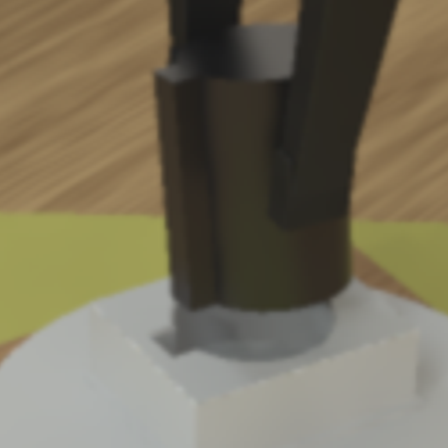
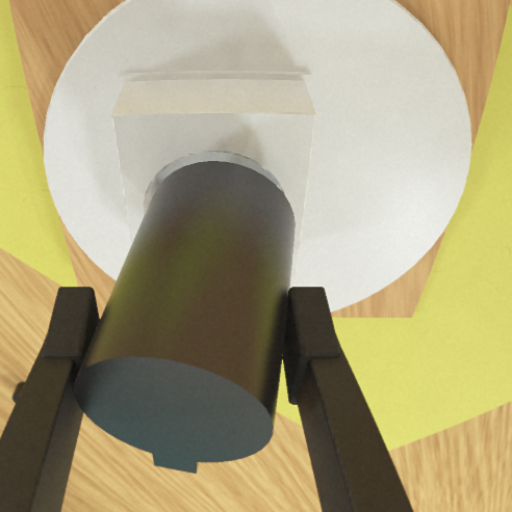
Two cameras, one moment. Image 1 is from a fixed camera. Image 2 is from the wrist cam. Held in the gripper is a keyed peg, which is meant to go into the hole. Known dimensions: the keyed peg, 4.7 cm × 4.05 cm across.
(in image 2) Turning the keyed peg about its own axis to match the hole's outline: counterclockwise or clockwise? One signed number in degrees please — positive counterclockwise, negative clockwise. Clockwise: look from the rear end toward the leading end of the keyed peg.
2

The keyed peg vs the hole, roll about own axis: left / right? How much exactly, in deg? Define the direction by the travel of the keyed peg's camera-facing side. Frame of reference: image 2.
right, 2 degrees

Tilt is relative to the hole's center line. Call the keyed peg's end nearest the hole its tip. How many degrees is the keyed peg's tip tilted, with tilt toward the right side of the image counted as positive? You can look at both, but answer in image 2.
9°

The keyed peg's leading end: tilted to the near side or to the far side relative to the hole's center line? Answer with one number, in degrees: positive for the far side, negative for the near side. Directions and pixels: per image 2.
0

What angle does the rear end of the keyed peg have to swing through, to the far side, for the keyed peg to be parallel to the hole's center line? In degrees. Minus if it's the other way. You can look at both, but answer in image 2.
0

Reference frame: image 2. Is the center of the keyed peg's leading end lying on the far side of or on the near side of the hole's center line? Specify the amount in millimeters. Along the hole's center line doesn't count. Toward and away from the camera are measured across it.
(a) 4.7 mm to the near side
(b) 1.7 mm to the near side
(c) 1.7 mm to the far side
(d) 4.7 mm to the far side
a

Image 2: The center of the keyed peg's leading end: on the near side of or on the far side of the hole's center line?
near side

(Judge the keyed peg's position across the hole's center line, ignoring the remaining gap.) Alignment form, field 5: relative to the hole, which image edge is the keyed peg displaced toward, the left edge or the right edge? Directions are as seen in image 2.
Right edge
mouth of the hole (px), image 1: (252, 315)
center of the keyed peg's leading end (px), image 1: (273, 277)
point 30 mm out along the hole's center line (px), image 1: (255, 214)
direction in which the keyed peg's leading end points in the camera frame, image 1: [0.09, 0.88, 0.46]
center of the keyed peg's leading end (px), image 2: (221, 223)
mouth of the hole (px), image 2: (214, 212)
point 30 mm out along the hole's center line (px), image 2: (212, 284)
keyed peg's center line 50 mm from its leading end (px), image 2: (182, 373)
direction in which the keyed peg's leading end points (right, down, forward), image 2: [0.20, -0.72, 0.66]
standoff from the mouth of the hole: 11.0 mm
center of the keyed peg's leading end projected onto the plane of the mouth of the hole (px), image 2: (221, 199)
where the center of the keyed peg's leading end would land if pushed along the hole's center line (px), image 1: (272, 313)

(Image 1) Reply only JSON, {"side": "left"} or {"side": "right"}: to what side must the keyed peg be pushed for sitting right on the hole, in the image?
{"side": "left"}

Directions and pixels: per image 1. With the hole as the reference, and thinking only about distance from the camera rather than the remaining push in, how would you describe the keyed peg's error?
Further from the camera than the target

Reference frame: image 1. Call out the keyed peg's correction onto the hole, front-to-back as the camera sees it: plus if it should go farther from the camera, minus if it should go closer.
-0.8 mm
